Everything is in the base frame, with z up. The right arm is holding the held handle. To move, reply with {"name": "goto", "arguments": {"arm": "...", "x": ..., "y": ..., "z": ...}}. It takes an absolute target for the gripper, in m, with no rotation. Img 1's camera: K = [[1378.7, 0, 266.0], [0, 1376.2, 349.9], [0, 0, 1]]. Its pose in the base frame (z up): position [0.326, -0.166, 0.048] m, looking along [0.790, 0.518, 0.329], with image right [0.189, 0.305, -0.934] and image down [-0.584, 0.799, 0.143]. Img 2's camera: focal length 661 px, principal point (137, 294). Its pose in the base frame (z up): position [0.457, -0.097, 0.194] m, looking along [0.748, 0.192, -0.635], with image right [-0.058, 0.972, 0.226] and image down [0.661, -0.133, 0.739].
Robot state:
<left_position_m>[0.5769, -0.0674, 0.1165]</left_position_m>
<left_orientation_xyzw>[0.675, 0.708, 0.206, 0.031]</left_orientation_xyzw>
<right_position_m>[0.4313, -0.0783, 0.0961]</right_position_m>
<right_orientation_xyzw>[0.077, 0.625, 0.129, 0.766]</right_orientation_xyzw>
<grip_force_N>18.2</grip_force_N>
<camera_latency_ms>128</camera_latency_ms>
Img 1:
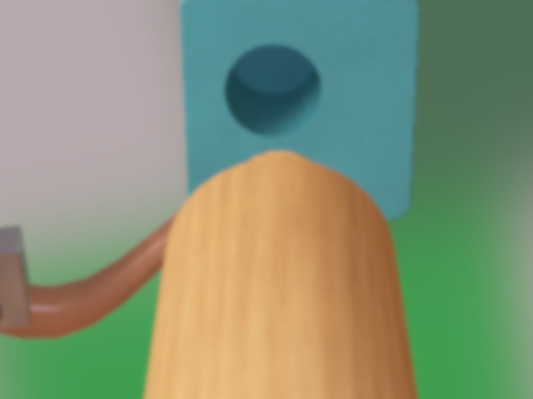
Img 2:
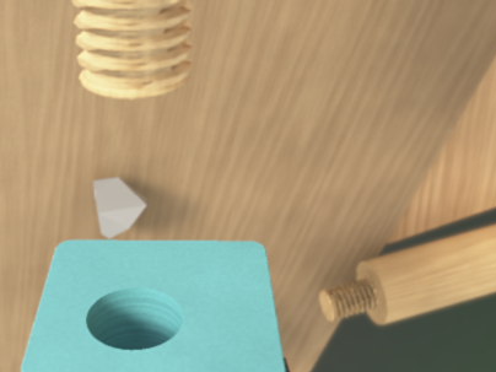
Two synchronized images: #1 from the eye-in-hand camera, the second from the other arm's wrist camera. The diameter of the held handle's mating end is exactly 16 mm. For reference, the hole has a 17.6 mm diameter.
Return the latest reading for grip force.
18.2 N
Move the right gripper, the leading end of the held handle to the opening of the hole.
{"name": "goto", "arguments": {"arm": "right", "x": 0.4730, "y": -0.0782, "z": 0.1054}}
